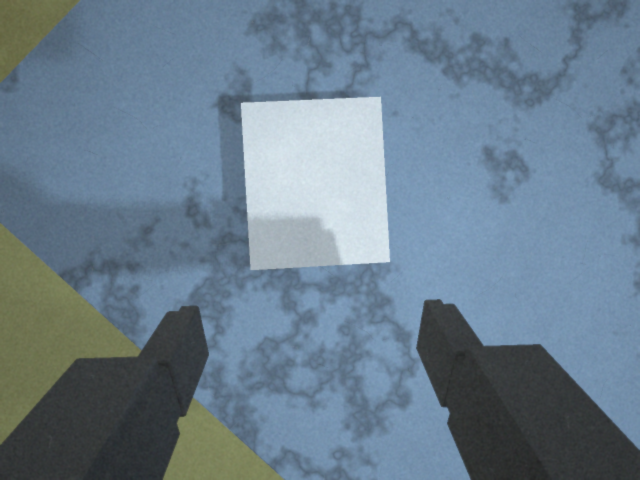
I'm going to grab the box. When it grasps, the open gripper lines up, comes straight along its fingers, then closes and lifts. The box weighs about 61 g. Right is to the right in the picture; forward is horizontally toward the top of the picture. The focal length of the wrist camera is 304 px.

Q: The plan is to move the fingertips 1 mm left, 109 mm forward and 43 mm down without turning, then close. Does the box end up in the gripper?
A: No.
